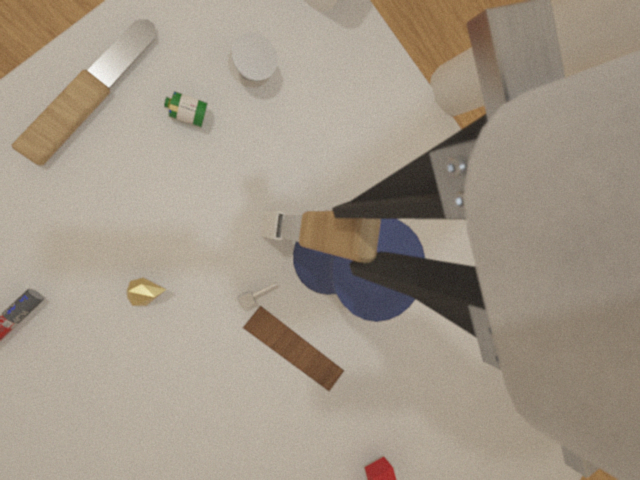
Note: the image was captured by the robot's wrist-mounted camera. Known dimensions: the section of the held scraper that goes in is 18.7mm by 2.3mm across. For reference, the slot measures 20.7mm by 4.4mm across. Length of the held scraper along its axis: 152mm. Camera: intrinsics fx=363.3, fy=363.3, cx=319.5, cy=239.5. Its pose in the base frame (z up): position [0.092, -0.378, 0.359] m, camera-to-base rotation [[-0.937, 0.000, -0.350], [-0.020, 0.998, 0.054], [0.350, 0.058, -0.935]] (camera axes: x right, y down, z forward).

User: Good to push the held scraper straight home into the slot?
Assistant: Yes. It's lined up and straight, so push it straight in.
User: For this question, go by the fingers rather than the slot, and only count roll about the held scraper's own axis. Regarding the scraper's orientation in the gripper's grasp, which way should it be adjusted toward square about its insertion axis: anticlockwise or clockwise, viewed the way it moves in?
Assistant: Anticlockwise
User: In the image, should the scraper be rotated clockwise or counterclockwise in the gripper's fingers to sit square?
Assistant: counterclockwise
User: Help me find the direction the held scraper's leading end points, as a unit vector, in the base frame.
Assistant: [0.00, -0.01, -1.00]
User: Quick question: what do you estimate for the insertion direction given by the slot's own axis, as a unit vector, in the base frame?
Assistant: [0.00, 0.00, -1.00]
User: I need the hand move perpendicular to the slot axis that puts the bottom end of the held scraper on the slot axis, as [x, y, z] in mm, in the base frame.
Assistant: [0.1, -0.3, 0.0]
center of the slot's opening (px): [279, 225]
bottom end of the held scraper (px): [282, 226]
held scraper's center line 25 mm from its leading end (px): [290, 227]
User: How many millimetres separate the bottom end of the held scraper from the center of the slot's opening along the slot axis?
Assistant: Hard to tell when looking along the axis: about 0 to 29 mm. A look from the side would help.
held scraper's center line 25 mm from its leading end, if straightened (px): [290, 227]
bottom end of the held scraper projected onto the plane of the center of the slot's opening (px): [279, 226]
